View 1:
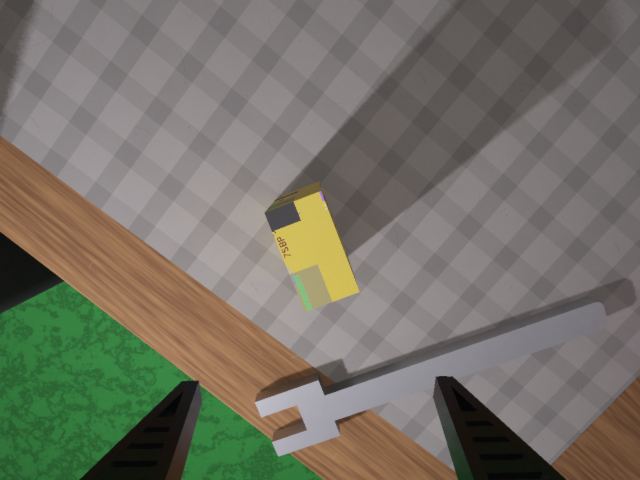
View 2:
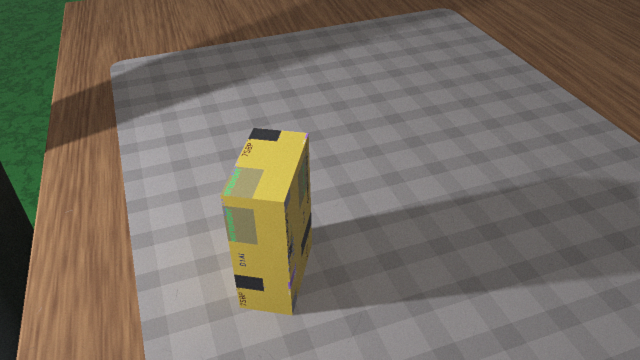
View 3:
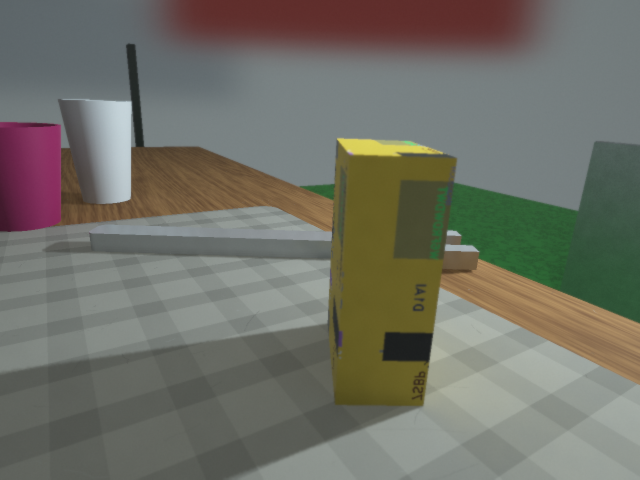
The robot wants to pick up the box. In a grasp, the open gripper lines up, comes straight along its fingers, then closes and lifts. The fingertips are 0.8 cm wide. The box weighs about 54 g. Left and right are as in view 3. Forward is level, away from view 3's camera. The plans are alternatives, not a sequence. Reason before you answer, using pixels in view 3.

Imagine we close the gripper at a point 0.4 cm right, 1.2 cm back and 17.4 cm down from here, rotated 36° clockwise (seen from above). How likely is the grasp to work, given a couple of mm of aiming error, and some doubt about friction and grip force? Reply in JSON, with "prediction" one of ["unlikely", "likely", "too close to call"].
Open fingertips: (342, 212) and (460, 255)
Their height above the table: 6.3 cm
Way in: a finger hits the box at (366, 139).
Answer: {"prediction": "unlikely"}

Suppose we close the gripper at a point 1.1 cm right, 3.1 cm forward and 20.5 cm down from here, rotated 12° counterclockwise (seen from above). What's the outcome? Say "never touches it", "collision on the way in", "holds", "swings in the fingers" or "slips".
Open fingertips: (324, 258) and (451, 268)
Their height above the table: 3.2 cm
Way in: clear.
Between the pads: nothing. They close 0.4 cm to the side of it.
Answer: never touches it

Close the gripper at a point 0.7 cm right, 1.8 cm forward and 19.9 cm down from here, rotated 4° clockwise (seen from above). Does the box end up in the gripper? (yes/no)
Open fingertips: (321, 250) and (453, 273)
Their height above the table: 3.8 cm
Way in: clear.
The fingers overlap it by 4.5 cm from their tips.
They only catch its edge, so the first finger pushes it aside.
Answer: no
